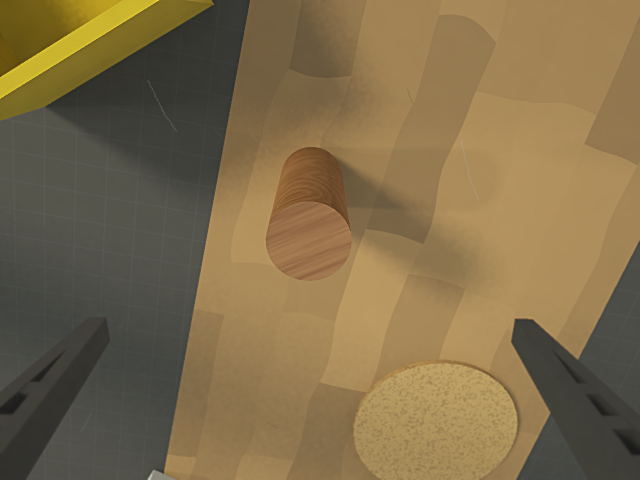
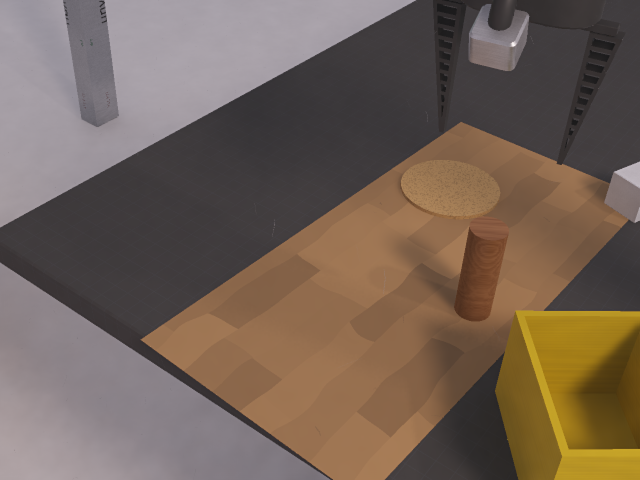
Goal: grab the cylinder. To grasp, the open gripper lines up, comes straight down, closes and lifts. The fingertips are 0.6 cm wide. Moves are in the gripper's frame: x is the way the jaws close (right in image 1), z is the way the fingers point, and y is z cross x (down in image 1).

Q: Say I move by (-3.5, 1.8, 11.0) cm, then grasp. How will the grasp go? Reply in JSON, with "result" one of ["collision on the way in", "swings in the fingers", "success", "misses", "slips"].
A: {"result": "collision on the way in"}

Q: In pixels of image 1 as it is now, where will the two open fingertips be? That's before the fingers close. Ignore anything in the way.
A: (126, 223) and (332, 224)

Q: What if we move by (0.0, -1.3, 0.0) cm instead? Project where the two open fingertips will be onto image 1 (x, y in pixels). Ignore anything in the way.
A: (98, 273) and (522, 275)

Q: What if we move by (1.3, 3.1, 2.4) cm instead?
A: (206, 379) and (515, 380)
